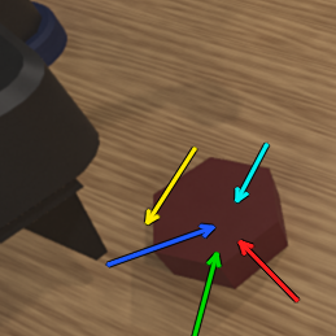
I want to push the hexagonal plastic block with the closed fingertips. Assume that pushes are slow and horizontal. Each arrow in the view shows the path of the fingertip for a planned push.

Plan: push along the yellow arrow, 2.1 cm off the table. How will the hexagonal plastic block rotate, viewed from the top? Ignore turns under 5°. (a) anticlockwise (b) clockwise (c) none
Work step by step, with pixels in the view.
The push goes from (194, 148) to (147, 222).
In the view, it goes mostly down.
The center of mass is at (222, 220). Projected to the push's height, it's at (218, 214).
The push's line passes left of the center of mass.
Pushing down, left of the center of mass, turns it counterclockwise.
Answer: a
